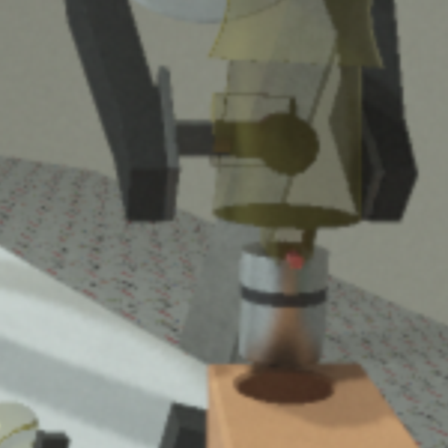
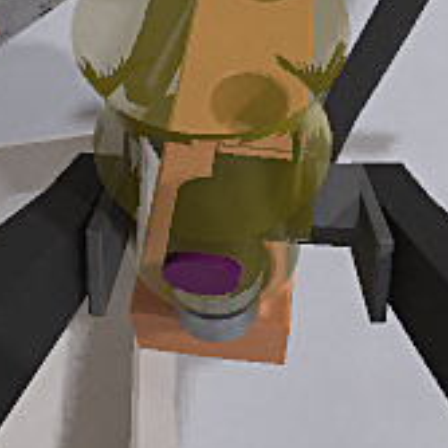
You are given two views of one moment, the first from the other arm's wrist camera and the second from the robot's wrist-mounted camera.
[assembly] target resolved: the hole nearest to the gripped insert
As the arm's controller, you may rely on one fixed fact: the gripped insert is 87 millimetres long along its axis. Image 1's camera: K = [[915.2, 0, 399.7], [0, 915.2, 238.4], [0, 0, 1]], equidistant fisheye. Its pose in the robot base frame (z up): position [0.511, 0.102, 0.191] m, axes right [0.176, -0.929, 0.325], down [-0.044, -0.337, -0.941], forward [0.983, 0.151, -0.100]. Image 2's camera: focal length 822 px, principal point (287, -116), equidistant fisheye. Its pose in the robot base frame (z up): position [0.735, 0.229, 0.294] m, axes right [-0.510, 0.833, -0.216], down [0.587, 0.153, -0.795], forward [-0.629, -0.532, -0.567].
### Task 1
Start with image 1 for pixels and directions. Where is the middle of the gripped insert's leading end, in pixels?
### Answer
(281, 354)
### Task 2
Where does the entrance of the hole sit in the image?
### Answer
(285, 384)
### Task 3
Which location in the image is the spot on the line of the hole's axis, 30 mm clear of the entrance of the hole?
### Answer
(291, 240)
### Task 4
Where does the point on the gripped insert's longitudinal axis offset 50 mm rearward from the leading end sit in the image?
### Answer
(291, 120)
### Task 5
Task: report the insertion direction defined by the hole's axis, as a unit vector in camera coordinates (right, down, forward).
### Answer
[-0.07, 0.98, 0.19]
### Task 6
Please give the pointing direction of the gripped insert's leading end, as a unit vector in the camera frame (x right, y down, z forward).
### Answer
[-0.07, 0.98, 0.19]
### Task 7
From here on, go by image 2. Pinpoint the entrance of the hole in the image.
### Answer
(226, 262)
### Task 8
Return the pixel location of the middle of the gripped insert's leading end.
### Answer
(216, 304)
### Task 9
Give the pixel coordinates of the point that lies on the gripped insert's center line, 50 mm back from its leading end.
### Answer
(213, 179)
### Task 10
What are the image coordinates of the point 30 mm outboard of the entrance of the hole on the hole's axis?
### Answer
(226, 192)
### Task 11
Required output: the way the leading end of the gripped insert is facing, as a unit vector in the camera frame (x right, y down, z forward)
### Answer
[-0.06, 0.80, 0.59]
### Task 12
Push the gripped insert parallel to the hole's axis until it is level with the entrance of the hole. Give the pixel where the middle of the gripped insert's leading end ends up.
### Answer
(216, 309)
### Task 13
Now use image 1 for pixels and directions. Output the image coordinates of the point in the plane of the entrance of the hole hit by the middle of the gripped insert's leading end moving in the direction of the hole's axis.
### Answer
(281, 365)
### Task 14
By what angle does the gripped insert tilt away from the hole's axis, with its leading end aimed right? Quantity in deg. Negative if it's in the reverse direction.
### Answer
0
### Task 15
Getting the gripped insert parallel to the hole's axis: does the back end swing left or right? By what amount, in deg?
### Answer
0°
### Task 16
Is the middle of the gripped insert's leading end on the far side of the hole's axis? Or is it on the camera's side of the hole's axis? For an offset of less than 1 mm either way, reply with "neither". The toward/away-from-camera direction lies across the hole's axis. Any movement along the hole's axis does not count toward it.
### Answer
far side
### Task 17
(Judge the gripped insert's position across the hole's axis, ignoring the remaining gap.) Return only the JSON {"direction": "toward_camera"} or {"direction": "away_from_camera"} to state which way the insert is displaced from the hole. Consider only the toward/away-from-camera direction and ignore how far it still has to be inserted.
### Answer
{"direction": "away_from_camera"}
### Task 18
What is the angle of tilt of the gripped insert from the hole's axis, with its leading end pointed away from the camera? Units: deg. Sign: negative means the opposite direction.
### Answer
0
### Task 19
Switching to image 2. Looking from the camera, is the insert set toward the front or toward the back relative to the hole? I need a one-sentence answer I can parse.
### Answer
It is set toward the front.
